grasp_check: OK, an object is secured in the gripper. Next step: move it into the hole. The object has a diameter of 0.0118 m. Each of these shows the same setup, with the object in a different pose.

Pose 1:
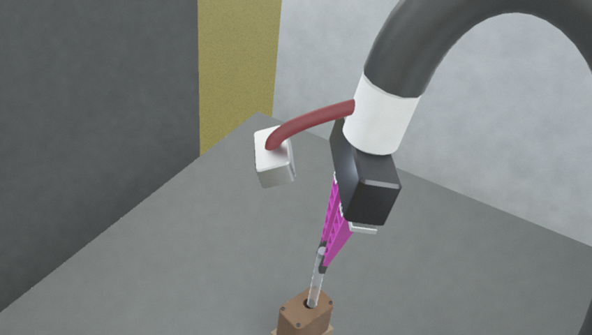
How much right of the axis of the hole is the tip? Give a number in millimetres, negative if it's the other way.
+3
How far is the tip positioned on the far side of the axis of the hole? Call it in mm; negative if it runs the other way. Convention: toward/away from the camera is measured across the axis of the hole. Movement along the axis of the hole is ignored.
-1
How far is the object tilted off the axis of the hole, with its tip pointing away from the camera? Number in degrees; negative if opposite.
+5
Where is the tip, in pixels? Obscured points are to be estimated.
[311, 304]
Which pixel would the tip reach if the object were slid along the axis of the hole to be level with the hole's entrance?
[311, 304]

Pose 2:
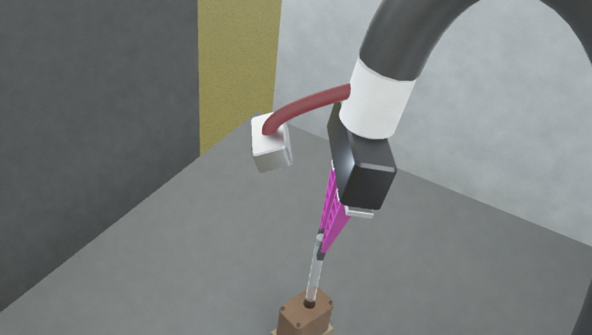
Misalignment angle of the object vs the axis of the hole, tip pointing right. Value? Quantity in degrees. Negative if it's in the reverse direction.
0
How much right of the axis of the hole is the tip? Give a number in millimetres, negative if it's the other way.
0
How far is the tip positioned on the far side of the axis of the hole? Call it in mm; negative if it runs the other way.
0
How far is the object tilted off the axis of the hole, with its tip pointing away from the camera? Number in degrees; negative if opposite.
0
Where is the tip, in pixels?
[310, 298]
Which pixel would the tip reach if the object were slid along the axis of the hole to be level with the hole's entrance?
[309, 303]

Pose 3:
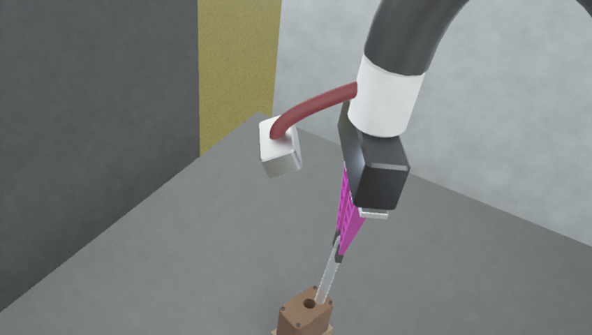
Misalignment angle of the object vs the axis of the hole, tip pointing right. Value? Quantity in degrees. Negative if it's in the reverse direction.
-6
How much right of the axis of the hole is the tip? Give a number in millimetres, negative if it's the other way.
+11
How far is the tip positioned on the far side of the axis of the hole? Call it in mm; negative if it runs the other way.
-9
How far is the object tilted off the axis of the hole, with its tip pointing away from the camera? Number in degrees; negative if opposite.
-2
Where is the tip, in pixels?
[319, 300]
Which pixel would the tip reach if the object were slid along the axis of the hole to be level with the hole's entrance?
[317, 311]
